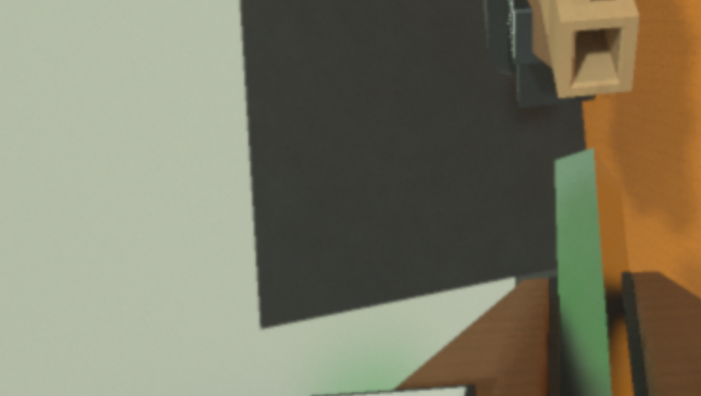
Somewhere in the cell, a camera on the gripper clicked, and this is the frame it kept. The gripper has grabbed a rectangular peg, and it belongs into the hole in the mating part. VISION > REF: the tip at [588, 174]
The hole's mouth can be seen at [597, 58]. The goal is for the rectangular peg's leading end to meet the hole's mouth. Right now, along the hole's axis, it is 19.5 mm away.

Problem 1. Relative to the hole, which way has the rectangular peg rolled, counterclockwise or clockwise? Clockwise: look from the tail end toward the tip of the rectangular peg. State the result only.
Counterclockwise

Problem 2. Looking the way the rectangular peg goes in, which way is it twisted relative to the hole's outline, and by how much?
Counterclockwise, 26.7°
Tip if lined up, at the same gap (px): [619, 141]

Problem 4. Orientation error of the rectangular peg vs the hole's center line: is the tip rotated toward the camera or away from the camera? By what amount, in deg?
Toward, 0.1°
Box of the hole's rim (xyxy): [574, 29, 622, 85]

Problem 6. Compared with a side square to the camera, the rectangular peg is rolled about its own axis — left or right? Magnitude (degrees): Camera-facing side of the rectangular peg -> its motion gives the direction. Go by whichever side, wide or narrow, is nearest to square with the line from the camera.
Left, 21.8°

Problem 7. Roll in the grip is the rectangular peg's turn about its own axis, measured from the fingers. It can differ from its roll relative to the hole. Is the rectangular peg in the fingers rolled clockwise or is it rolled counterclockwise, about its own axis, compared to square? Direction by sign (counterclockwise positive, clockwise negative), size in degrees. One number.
22.1
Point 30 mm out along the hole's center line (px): [633, 194]
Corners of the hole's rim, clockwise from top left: [576, 33], [622, 29], [617, 81], [574, 85]

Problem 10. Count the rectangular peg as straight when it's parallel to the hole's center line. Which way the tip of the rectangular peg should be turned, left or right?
It should be turned to the left.

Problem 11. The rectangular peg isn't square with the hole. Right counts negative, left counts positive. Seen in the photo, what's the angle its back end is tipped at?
6.7°
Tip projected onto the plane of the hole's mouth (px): [570, 89]

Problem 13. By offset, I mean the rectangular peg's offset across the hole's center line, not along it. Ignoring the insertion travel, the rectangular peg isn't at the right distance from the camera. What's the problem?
It's too far from the camera.

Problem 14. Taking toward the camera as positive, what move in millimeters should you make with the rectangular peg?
6 mm

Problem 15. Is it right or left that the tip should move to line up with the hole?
Right

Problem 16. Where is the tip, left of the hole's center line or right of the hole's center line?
Left
